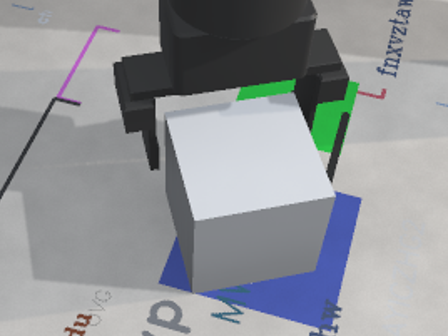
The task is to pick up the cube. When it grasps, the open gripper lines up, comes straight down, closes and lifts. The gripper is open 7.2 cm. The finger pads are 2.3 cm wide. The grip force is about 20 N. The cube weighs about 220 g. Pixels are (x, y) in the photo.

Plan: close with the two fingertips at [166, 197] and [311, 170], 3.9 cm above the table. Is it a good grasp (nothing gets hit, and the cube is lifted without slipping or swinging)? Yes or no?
Yes
